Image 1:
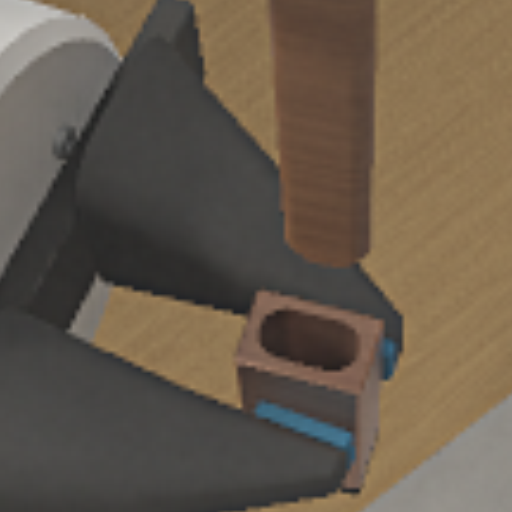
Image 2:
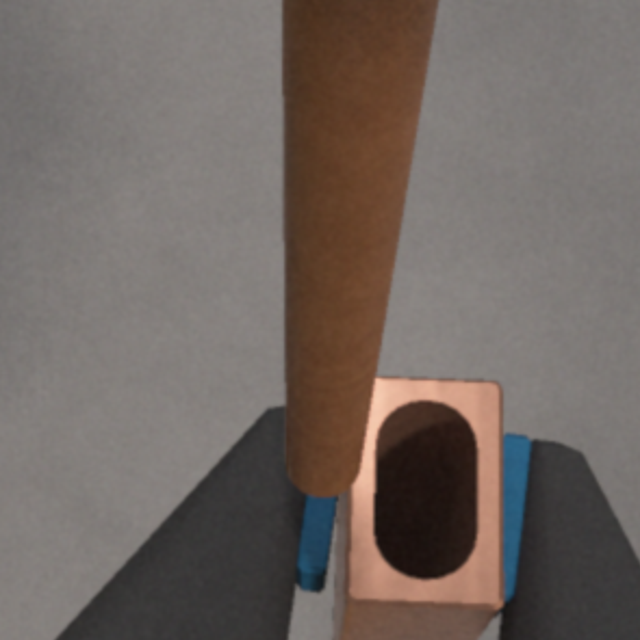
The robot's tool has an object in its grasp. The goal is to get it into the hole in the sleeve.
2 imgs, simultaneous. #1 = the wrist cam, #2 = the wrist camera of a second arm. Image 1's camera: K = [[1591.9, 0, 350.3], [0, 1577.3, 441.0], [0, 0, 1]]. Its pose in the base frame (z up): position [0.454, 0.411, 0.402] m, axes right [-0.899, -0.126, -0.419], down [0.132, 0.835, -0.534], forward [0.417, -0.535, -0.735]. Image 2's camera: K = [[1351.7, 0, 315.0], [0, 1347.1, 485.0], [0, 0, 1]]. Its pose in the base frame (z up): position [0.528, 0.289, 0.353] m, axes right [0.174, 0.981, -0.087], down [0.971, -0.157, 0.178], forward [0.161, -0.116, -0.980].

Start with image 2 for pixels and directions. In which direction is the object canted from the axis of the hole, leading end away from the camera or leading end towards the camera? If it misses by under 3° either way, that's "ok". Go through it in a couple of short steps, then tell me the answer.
If it were straight, the object would be seen about 19° from end-on
It's seen about 19° from end-on
Its tail end leans 19 - 19 = 0°
Final answer: ok
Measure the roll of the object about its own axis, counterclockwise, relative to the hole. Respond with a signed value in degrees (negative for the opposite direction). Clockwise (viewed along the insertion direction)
+3
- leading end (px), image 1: (328, 255)
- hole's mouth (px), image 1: (309, 339)
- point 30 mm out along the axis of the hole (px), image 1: (304, 226)
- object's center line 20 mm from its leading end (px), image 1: (326, 173)
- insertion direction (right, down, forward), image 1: [0.00, 0.39, 0.92]
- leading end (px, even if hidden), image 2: (321, 435)
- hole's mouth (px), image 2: (425, 488)
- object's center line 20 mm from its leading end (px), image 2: (329, 312)
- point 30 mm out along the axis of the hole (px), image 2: (477, 321)
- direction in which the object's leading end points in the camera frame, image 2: [-0.02, 0.29, 0.96]
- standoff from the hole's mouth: 9.6 mm
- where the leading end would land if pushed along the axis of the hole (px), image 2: (319, 478)
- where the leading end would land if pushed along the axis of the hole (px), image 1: (329, 290)
